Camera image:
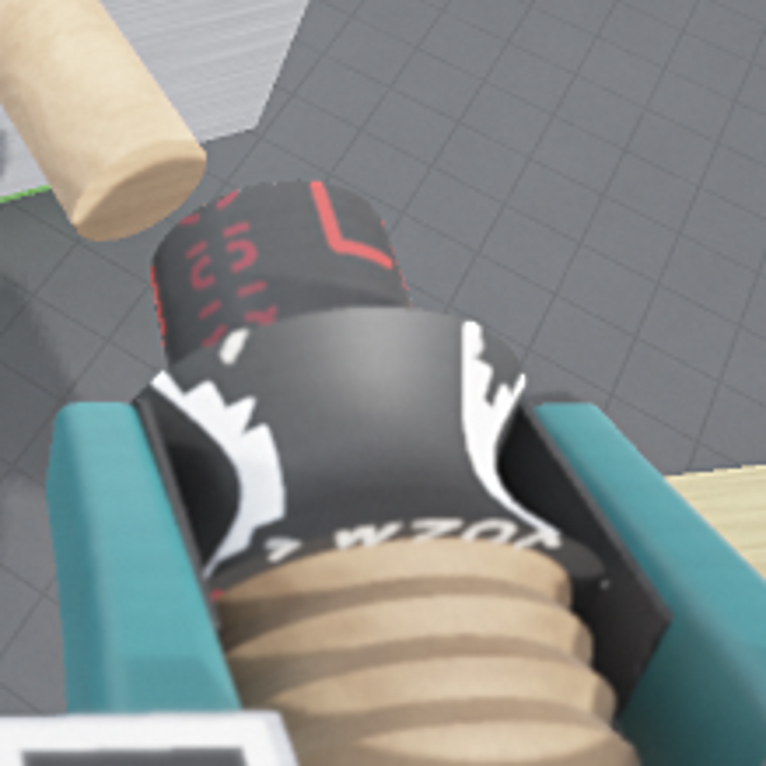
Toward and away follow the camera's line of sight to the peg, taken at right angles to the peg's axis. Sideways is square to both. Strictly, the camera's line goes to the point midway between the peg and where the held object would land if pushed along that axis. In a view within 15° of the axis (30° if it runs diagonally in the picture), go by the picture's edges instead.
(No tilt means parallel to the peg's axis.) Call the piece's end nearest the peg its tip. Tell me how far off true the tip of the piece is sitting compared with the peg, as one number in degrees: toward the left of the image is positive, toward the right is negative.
-15°
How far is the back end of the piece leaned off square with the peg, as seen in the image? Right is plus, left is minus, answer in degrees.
-15°
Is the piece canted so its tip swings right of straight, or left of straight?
Right
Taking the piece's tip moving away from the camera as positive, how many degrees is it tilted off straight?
14°
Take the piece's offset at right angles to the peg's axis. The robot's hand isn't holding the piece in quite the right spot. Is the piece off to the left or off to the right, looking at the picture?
It's off to the right.
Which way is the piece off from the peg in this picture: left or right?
right
